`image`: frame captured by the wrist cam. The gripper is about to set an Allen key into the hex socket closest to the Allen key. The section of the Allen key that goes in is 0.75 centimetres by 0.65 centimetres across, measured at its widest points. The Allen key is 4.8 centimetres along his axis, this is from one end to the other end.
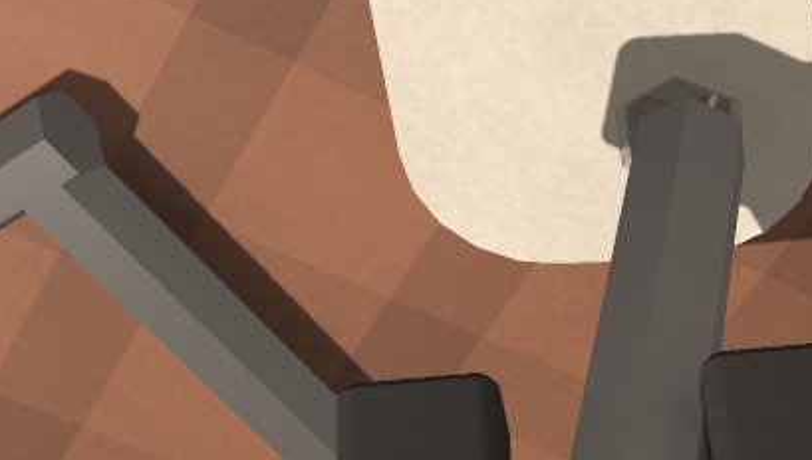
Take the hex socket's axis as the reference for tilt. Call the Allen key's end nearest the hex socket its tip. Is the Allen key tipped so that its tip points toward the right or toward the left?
Its tip points toward the right.

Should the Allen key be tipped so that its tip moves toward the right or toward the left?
Its tip should move toward the left.

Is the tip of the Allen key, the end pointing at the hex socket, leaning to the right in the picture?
Yes

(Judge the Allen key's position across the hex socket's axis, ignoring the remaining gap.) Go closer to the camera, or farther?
Farther.

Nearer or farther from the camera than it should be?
nearer

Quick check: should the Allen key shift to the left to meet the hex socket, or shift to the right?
It should shift to the left.

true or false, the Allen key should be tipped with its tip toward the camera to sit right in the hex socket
false

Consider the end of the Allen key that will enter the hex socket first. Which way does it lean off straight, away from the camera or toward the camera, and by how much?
Toward the camera, 5°
